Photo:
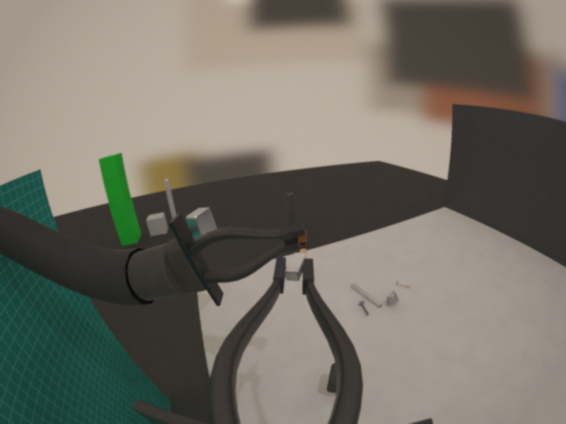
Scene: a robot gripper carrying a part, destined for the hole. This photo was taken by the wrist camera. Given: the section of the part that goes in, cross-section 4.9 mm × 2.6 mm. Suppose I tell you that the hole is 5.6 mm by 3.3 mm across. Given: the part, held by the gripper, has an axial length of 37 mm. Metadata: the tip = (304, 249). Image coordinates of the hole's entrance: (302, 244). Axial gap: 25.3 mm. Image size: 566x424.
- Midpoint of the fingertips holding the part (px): (294, 265)
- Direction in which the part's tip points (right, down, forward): [0.32, -0.40, 0.86]
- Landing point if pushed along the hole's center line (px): (304, 235)
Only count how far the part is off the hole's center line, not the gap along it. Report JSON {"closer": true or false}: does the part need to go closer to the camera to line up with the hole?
{"closer": false}
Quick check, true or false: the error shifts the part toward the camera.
True
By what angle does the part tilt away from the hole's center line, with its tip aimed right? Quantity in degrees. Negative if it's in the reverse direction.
14
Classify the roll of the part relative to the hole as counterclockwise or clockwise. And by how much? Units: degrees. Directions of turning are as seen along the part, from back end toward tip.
Can't tell exactly from this view: somewhere between 8° clockwise and 46° counterclockwise. I'd look again from closer, or from another side.
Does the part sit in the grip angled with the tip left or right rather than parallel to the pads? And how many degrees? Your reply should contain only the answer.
Right, 14°
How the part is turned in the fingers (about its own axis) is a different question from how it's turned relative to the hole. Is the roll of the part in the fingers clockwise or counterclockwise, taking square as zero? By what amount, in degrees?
Can't tell exactly from this view: probably between 32° clockwise and 21° counterclockwise. A closer look or another angle would help.
